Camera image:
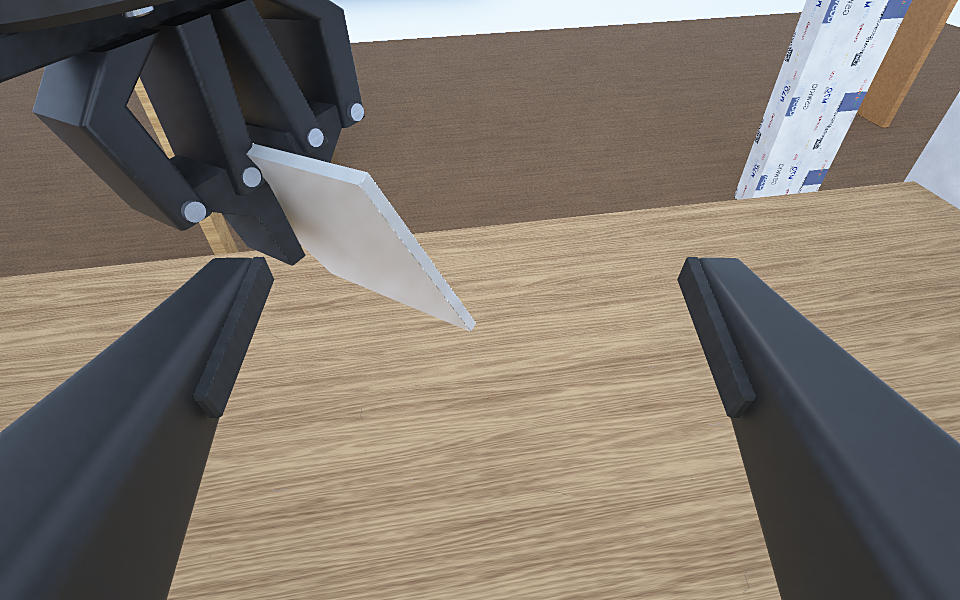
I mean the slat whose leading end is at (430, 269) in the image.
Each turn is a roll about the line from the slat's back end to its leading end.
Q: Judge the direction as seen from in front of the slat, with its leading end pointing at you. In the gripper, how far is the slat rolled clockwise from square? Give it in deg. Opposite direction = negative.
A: -18
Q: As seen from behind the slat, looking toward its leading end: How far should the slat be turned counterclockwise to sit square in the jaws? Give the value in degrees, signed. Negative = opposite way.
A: 18
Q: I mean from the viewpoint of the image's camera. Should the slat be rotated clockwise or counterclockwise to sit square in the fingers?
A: clockwise
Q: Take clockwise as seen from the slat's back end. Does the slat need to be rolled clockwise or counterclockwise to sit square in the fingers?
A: counterclockwise
